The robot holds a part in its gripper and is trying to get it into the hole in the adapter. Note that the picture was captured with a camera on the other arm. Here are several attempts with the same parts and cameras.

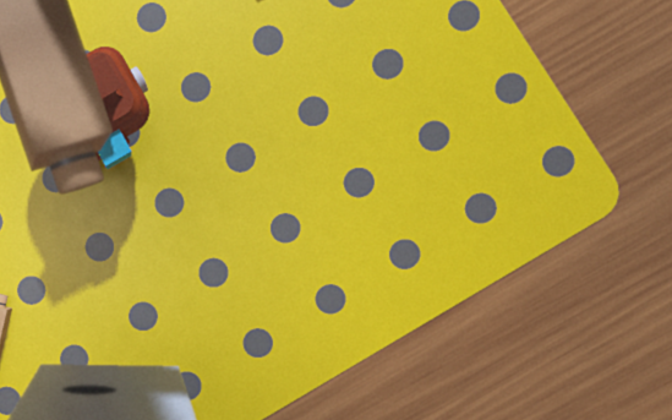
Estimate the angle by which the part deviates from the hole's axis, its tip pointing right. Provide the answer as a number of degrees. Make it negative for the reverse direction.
19
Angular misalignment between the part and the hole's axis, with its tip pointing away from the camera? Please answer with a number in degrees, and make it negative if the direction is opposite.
-6
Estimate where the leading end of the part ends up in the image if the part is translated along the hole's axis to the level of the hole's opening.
[82, 383]

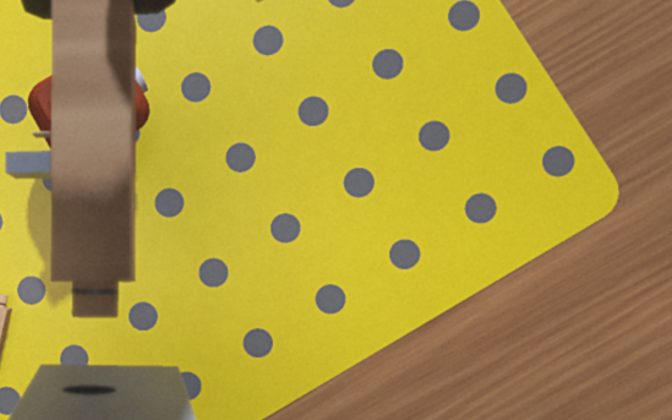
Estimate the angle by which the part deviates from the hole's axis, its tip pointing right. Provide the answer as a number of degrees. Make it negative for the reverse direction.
0
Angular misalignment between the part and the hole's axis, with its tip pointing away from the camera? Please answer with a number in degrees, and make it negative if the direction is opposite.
-6
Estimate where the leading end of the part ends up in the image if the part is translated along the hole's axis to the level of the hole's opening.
[95, 383]

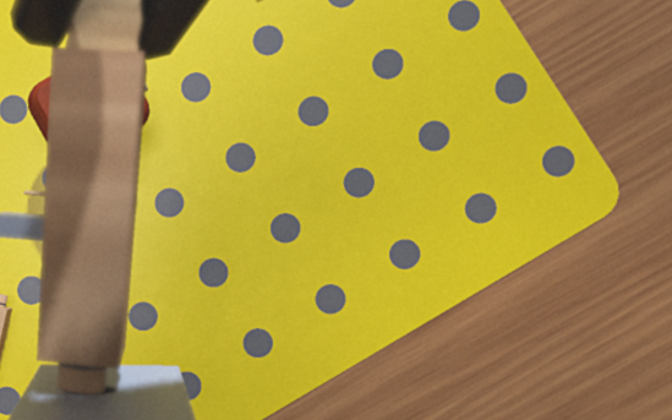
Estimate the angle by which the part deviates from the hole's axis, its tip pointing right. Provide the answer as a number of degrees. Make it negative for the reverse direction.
-4
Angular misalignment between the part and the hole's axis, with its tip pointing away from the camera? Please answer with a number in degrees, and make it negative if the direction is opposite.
4
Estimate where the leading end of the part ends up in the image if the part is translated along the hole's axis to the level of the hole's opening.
[81, 391]

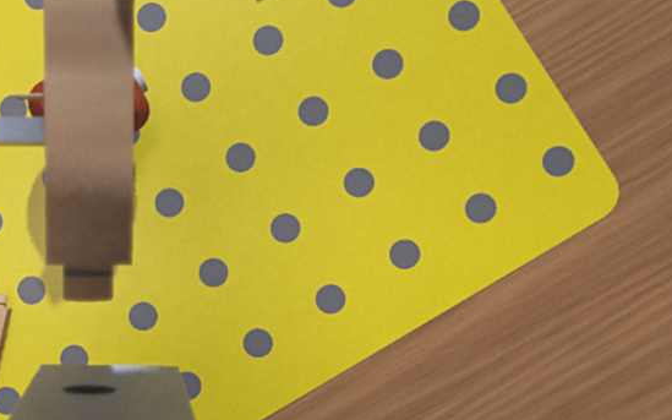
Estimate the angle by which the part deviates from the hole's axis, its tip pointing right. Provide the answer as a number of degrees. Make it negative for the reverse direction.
0
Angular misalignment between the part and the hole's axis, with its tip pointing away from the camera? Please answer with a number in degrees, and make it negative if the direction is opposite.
0
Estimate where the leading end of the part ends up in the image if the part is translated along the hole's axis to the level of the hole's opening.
[88, 394]

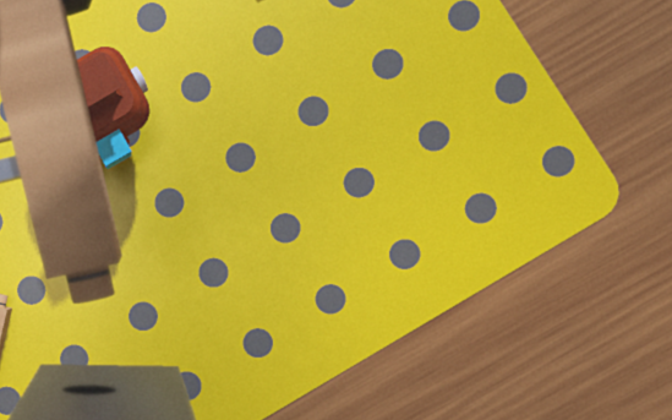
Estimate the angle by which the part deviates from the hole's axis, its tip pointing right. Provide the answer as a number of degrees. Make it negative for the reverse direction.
13
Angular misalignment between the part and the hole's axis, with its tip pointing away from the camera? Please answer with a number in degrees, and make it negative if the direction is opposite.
1
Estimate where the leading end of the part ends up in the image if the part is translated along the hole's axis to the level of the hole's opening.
[93, 372]

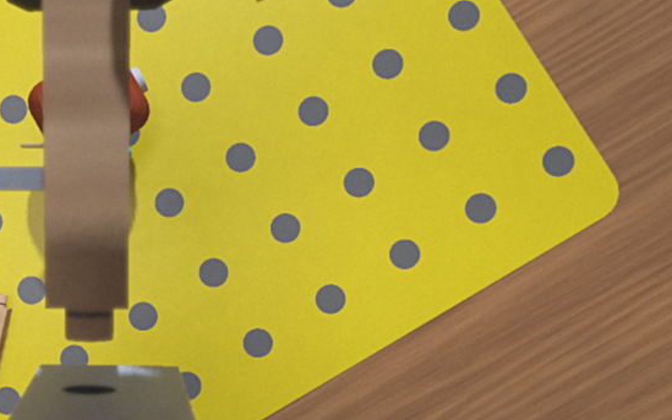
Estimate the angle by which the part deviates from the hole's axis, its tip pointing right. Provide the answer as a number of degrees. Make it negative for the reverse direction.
0
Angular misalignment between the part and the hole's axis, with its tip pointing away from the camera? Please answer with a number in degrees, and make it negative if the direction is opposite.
0
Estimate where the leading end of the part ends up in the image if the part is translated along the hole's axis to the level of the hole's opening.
[89, 389]

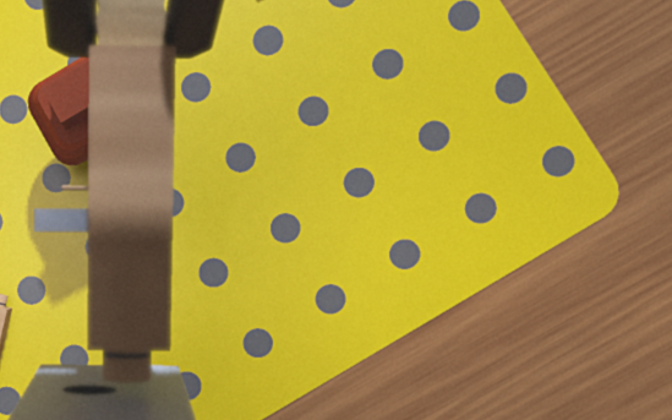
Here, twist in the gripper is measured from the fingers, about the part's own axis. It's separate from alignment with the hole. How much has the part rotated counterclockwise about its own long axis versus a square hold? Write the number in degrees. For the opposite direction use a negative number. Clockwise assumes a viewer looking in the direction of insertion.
0
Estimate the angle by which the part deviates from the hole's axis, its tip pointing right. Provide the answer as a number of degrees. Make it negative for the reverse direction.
0
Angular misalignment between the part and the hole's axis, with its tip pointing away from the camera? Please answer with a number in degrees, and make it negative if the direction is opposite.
-2
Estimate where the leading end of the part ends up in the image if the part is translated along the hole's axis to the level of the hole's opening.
[126, 390]

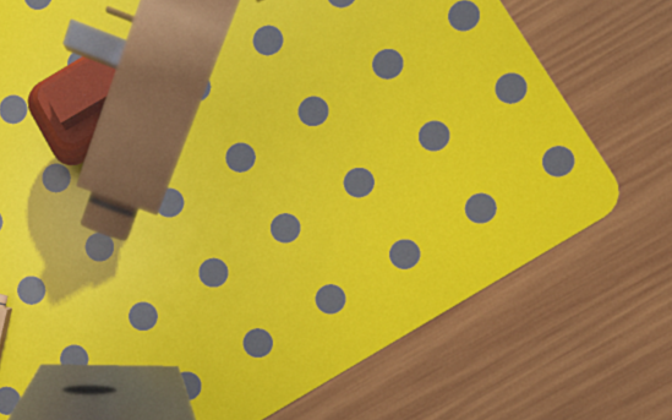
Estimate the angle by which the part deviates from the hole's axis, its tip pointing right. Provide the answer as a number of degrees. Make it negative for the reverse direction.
-20
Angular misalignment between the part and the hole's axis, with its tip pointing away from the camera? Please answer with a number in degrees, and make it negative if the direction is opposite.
8
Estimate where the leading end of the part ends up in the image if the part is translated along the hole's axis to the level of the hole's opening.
[103, 390]
